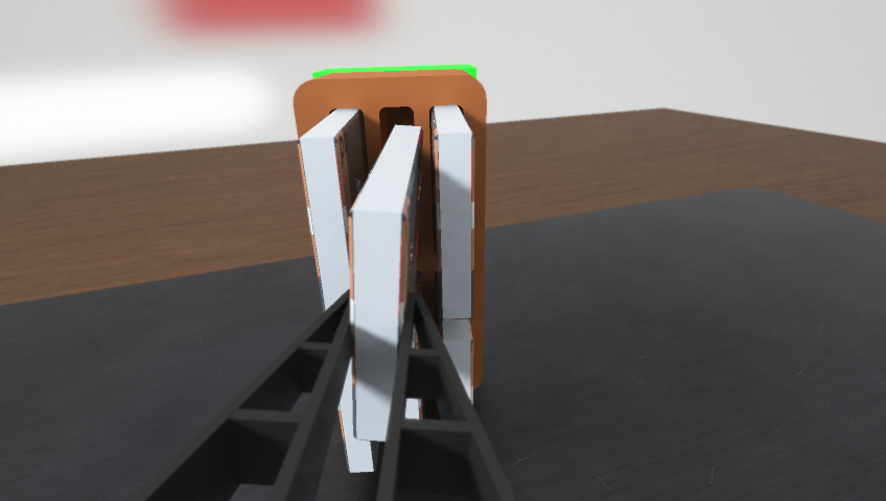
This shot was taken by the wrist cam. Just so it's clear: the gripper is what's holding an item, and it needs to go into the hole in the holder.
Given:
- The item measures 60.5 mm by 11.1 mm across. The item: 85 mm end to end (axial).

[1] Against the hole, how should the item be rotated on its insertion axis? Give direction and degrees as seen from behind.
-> Anticlockwise 5°
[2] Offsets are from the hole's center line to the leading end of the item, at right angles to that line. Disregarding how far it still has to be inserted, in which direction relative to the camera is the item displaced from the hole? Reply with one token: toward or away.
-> away
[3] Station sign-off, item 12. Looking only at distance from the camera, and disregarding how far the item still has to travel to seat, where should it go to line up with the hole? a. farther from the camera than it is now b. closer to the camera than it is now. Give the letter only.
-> b
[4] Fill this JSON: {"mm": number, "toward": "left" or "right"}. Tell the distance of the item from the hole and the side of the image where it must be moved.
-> {"mm": 2.6, "toward": "left"}
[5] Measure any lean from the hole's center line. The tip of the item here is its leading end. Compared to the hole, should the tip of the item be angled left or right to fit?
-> Left.
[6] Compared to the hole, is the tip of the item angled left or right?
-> Right.
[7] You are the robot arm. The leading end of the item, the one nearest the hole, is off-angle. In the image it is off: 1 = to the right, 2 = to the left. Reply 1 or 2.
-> 1
